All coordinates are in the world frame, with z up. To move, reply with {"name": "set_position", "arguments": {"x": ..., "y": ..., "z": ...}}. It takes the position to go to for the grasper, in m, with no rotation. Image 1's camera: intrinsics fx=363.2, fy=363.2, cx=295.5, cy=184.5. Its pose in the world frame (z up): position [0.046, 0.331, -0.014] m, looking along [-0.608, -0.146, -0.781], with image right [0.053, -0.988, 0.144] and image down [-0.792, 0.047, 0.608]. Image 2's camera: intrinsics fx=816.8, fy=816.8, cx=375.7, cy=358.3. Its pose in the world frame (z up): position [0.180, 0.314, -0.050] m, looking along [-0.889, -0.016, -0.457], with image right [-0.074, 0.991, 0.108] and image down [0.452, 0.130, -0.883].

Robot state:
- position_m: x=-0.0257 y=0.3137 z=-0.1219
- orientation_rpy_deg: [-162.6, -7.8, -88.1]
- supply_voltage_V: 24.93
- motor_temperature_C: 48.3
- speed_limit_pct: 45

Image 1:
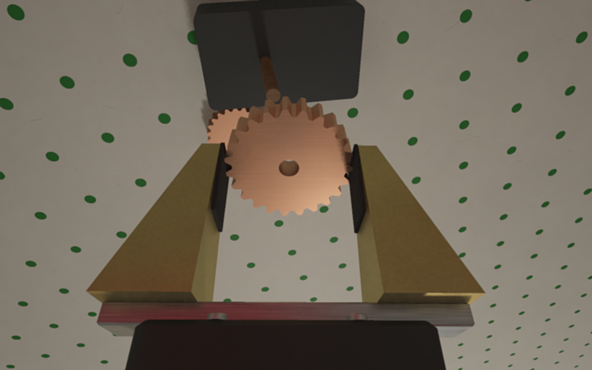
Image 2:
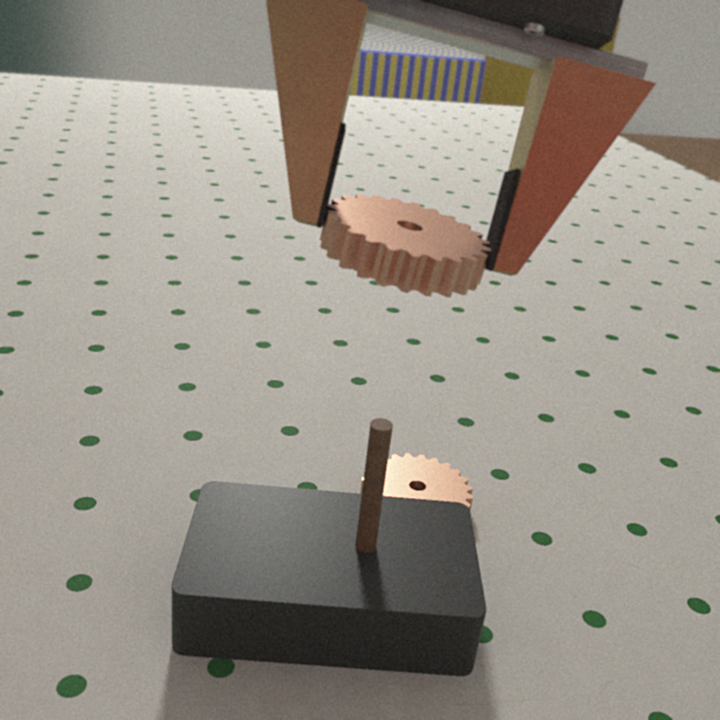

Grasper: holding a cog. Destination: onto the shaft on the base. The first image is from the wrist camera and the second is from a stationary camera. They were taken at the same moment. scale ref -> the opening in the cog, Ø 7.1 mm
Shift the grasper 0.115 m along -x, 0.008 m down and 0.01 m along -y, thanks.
{"name": "set_position", "arguments": {"x": -0.1407, "y": 0.3037, "z": -0.1299}}

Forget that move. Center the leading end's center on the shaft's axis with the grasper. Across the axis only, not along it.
{"name": "set_position", "arguments": {"x": -0.0264, "y": 0.3145, "z": -0.1219}}
